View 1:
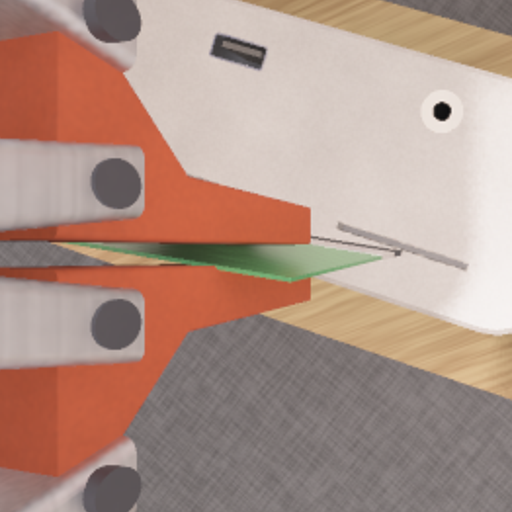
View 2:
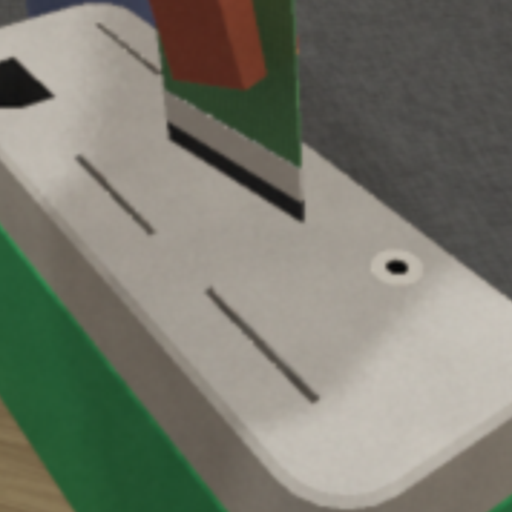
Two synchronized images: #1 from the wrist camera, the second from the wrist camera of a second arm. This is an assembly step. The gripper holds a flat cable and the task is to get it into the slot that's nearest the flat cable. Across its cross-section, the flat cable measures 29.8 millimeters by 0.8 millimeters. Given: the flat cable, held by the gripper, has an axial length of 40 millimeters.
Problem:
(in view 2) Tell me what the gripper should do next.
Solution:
Swing the flat cable's rear end 4° right and 3° away from the camera, pivoting on its leading end. Turn it 8° clockwise, as seen from its rear end. Shift the flat cable 4.0 mm right and 4.1 mm towards the camera. Then slide it straight in.
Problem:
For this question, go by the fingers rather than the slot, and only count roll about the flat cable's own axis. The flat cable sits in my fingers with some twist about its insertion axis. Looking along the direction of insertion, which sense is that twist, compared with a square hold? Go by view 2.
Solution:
Clockwise
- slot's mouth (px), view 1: (400, 246)
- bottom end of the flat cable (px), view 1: (319, 239)
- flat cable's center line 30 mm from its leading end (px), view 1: (217, 252)
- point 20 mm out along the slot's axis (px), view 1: (370, 245)
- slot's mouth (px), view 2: (258, 340)
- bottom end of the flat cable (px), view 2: (233, 177)
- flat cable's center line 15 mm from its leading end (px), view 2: (226, 98)
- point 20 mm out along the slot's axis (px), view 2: (259, 245)
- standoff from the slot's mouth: 29.8 mm
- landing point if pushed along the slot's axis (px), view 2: (233, 322)
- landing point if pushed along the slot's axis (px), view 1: (375, 242)
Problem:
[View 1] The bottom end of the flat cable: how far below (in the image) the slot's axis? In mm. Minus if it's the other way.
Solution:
-0.6
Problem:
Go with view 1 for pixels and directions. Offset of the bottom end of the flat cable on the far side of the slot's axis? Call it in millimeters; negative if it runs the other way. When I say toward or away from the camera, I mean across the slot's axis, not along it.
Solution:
5.7
